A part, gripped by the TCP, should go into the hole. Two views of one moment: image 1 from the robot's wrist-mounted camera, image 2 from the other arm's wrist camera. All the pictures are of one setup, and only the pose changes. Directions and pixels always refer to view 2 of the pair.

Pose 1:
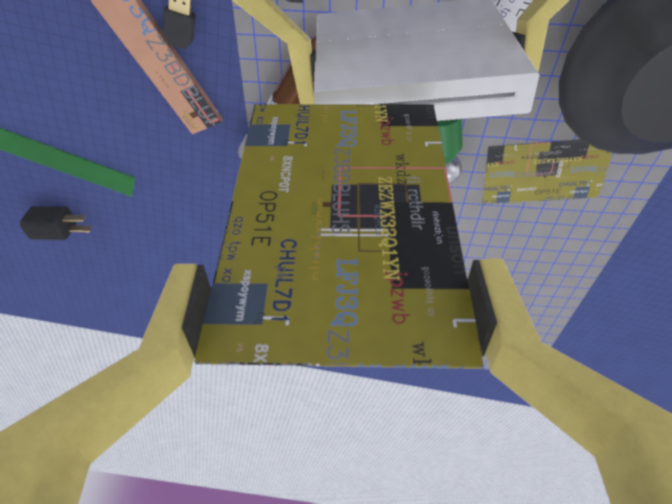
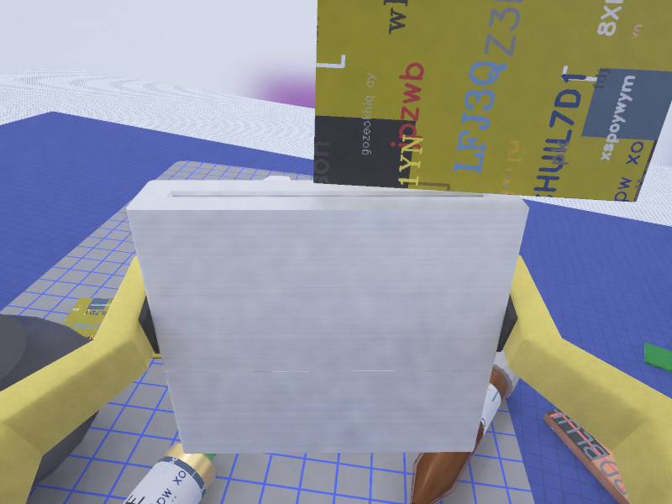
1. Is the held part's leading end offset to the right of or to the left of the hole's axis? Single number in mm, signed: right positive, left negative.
24
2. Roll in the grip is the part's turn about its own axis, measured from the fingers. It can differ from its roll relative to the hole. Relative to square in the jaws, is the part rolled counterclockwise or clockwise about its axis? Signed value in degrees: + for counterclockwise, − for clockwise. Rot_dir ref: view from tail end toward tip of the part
0
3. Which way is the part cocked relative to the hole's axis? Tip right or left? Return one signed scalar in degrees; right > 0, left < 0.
-2
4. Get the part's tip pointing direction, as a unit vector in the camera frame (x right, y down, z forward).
[-0.04, 0.89, 0.46]
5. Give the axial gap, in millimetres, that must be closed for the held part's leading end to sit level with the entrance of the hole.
1 mm

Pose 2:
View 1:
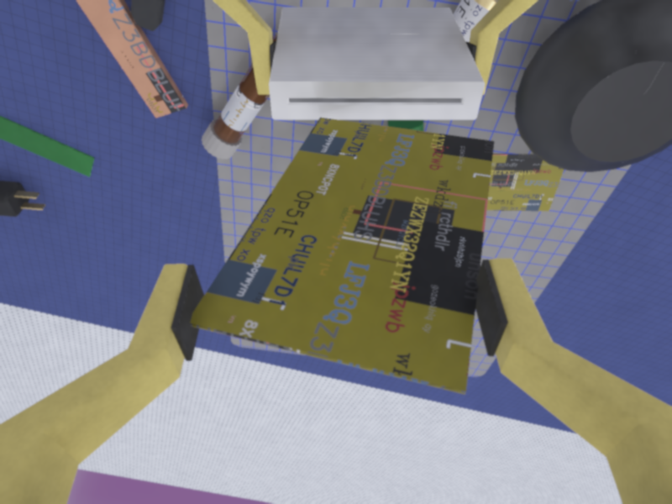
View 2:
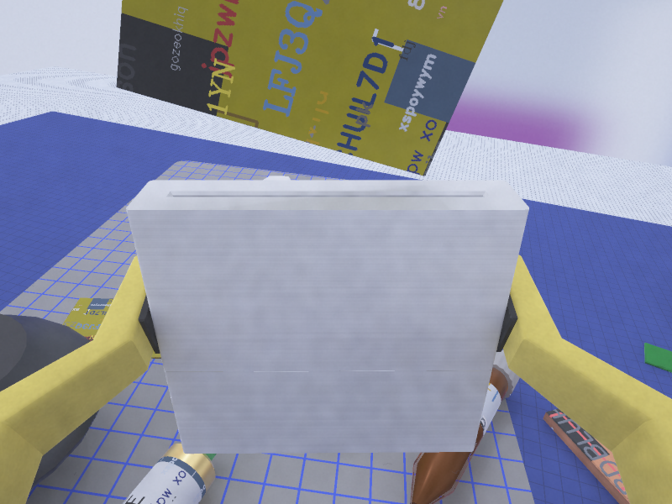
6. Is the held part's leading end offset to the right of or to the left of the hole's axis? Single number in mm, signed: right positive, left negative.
-8
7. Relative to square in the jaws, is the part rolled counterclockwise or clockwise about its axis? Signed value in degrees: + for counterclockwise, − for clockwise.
0
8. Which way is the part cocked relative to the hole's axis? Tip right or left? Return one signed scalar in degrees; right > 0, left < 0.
-17
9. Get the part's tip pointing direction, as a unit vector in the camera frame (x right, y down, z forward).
[-0.30, 0.80, 0.52]
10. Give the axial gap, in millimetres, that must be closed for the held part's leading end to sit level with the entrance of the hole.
9 mm

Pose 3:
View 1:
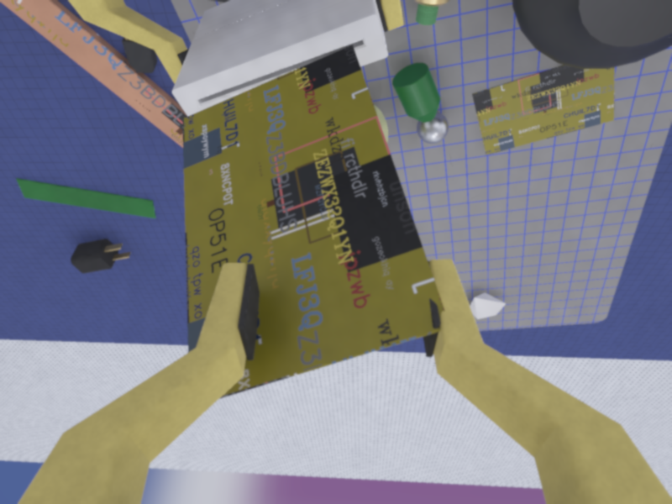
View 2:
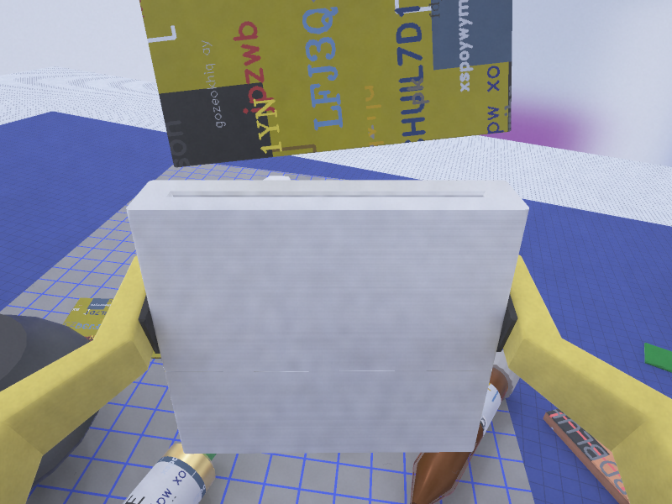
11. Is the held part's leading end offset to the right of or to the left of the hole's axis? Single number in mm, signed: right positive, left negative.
2
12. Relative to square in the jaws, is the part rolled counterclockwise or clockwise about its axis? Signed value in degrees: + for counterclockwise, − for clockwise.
18
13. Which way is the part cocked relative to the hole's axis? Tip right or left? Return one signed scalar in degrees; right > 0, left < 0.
6
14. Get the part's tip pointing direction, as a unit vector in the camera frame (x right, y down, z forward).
[0.10, 0.94, 0.32]
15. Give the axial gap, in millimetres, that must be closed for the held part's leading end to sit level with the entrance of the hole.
9 mm
